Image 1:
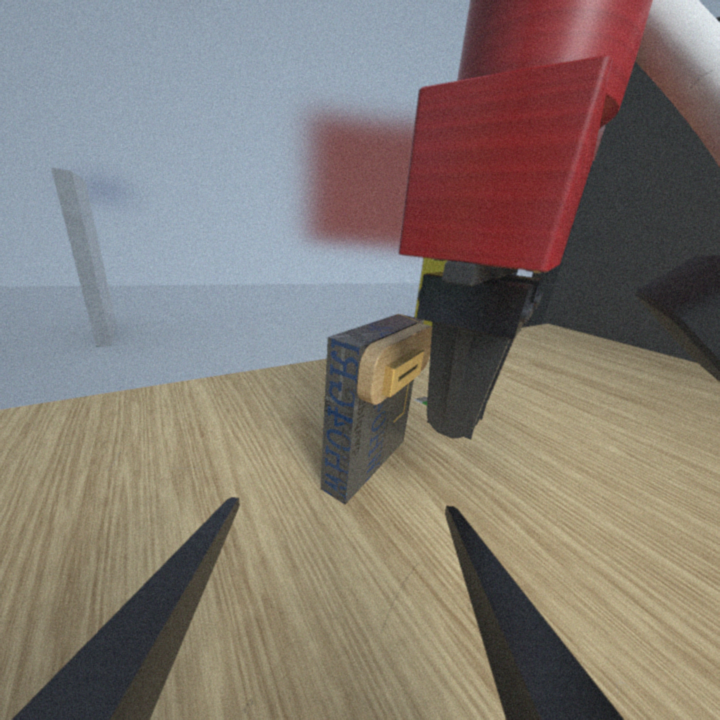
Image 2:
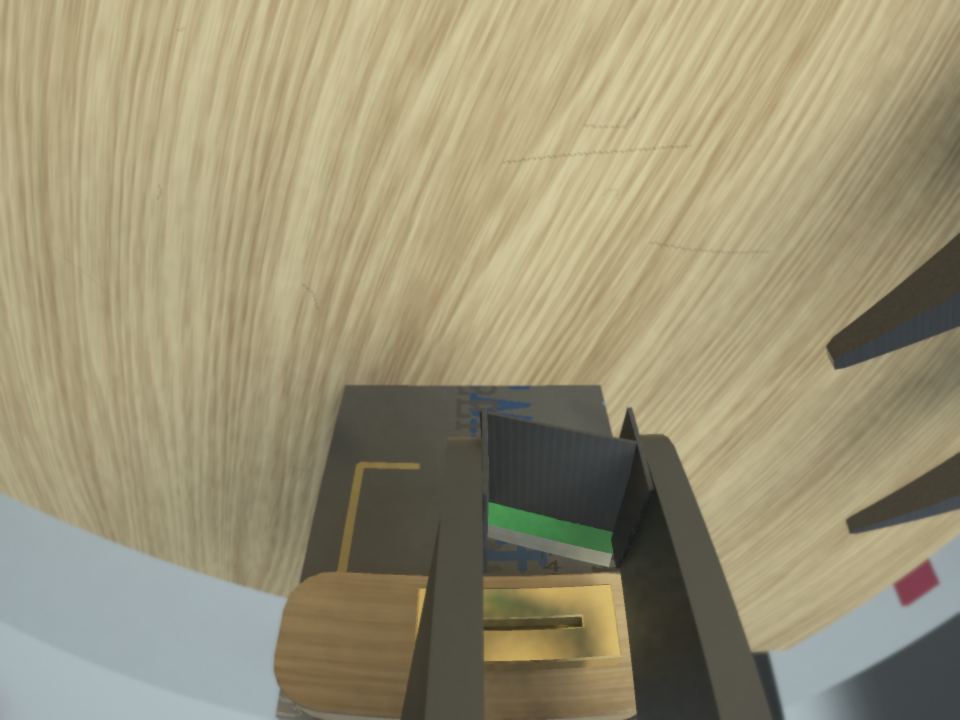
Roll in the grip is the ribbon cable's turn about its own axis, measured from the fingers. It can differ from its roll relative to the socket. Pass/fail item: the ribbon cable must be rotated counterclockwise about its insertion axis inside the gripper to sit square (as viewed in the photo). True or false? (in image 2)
True
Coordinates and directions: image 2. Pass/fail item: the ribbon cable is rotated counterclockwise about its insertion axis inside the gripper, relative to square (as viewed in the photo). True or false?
False
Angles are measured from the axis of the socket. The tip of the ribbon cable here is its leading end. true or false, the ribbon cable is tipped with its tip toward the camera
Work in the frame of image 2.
true
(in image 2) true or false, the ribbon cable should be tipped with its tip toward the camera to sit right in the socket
false
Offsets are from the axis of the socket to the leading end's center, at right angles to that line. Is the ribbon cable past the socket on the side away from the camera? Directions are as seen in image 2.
Yes
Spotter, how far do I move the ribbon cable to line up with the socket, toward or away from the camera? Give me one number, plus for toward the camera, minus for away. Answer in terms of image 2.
+10.5 mm
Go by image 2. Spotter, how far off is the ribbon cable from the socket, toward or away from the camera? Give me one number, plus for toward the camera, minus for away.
-10.5 mm
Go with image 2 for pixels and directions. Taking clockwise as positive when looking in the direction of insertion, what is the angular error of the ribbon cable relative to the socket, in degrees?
21°
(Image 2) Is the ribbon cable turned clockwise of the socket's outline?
Yes.
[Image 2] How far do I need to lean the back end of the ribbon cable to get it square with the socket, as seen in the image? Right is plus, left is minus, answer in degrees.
4°
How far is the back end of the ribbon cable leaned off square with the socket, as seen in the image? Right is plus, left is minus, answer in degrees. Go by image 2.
-4°
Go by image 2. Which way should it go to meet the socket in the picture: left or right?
Left
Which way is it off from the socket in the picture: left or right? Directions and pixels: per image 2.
Right
